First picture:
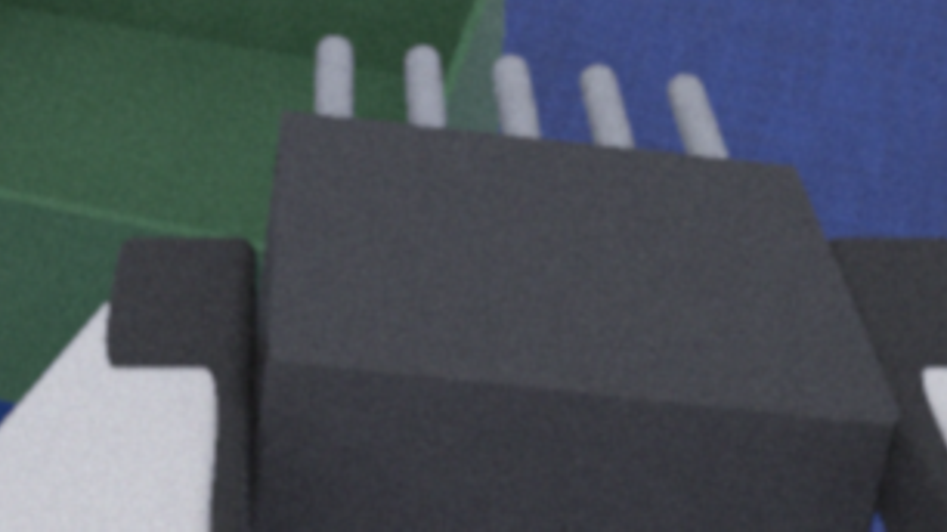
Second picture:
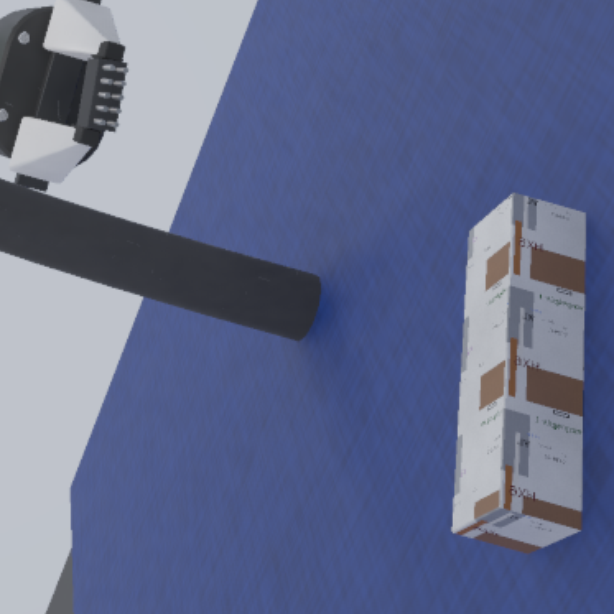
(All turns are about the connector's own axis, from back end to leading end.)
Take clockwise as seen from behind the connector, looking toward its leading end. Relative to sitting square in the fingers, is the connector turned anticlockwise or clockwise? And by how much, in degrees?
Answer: clockwise, 6.6 degrees
